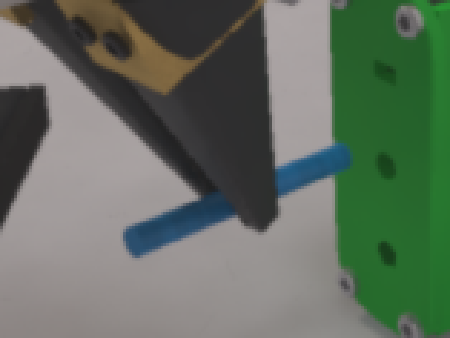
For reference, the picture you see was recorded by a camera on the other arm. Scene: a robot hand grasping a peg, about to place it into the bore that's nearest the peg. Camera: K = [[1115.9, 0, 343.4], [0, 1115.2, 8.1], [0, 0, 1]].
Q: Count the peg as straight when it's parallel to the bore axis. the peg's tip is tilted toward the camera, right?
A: no
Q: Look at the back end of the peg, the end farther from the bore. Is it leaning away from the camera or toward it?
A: Toward it
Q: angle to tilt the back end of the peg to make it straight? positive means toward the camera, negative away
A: -9°
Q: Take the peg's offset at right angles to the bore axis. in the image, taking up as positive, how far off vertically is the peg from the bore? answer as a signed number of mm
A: +5.0 mm
